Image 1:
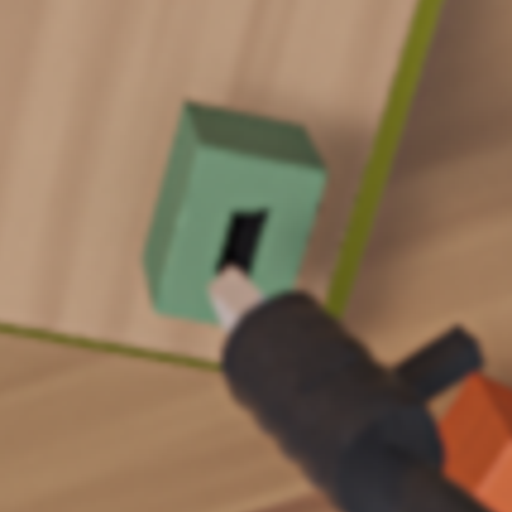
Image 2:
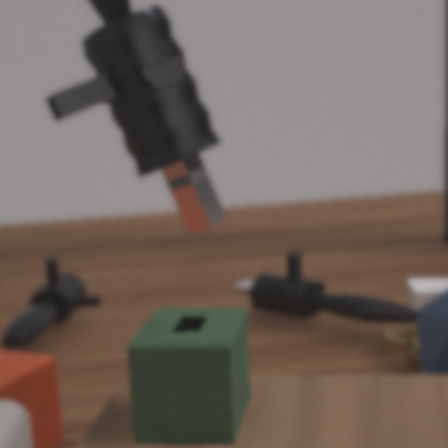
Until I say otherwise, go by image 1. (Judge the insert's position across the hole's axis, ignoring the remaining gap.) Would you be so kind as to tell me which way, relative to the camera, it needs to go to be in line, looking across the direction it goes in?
Away from the camera
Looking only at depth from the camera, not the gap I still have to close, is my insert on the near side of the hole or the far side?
It's on the near side.
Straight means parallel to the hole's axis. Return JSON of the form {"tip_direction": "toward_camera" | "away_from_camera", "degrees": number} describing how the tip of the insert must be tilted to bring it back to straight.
{"tip_direction": "away_from_camera", "degrees": 12.0}
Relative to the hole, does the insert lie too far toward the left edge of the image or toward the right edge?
It lies too far toward the left edge.
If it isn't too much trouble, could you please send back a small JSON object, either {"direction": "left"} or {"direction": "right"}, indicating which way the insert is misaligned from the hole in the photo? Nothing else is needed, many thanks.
{"direction": "left"}
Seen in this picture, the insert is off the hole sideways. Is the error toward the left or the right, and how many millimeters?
Toward the left, 3 mm
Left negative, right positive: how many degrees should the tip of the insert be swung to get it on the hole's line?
17.4°
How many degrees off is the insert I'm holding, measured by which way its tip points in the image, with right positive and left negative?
-17.4°
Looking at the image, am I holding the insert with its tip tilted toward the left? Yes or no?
Yes
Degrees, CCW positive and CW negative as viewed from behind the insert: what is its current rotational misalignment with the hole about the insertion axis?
36.5°
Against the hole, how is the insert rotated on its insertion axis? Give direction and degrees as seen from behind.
Anticlockwise 36.5°
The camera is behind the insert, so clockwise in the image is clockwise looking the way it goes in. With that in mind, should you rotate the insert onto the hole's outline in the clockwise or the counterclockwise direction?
Rotate it in the clockwise direction.
